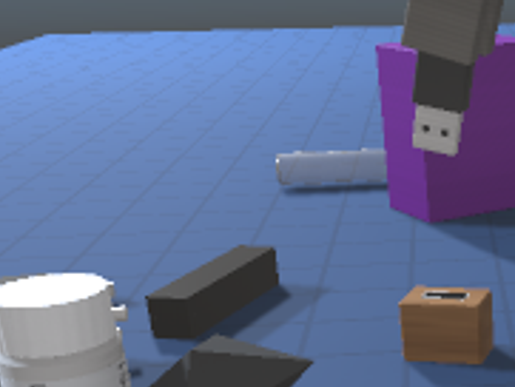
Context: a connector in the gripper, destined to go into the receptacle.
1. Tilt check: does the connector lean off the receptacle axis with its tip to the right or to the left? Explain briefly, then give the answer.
Tip at (434, 149)
20 mm back along its center line: (444, 76)
If it were straight, that would be at (429, 75)
The difference has a component of 14.5 px to the right
At about 3.74 px/mm, that's 14.5 / 3.74 = 3.9 mm
Its rear end leans asin(3.9 / 20) = 11° that way, so its tip points to the left
Answer: Left
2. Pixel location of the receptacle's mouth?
(445, 295)
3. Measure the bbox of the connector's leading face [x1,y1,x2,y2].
[411, 143, 457, 156]
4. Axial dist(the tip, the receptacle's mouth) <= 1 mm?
No
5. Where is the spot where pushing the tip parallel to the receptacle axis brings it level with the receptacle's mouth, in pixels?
(444, 295)
